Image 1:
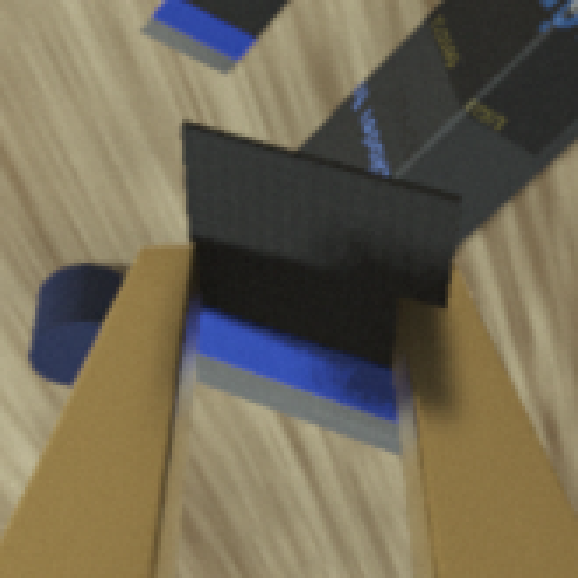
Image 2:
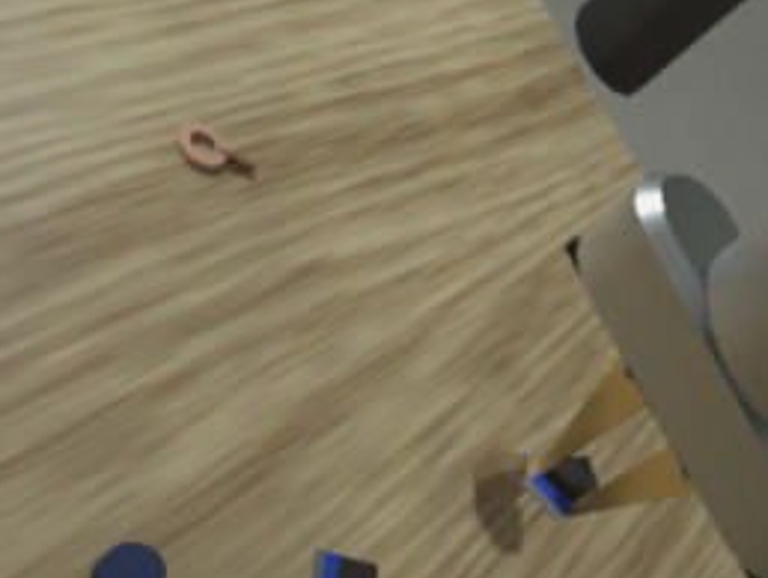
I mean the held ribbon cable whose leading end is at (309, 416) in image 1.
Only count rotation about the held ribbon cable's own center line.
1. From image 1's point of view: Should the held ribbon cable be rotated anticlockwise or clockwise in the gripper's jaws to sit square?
Anticlockwise
